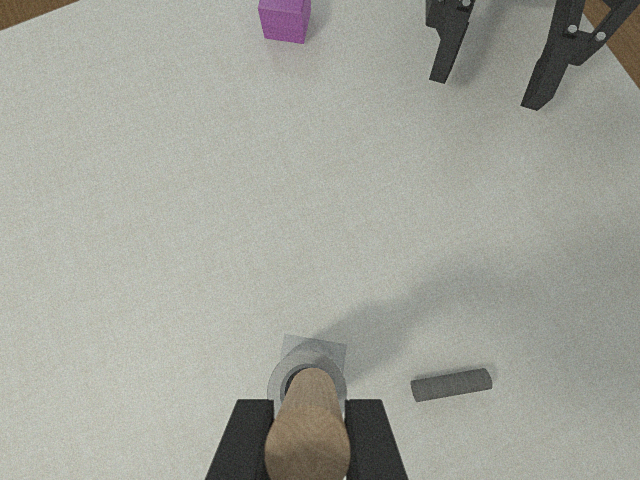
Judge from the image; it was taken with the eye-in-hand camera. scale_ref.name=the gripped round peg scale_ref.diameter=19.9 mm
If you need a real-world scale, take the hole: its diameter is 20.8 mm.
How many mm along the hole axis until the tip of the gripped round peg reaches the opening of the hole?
Can't tell exactly when looking along the axis: about 0 to 17 mm. A look from the side would help.
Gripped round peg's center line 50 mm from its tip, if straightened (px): (309, 430)
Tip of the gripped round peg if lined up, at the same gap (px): (306, 397)
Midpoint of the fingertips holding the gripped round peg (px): (309, 424)
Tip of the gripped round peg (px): (312, 392)
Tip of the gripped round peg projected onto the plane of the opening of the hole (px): (312, 388)
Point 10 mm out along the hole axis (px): (306, 397)
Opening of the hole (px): (307, 392)
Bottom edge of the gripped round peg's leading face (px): (312, 418)
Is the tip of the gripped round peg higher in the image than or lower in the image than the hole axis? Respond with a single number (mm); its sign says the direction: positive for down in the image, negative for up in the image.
-2.0
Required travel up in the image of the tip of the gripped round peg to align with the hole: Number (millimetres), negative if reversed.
-2.0
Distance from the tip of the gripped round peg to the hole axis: 3.3 mm
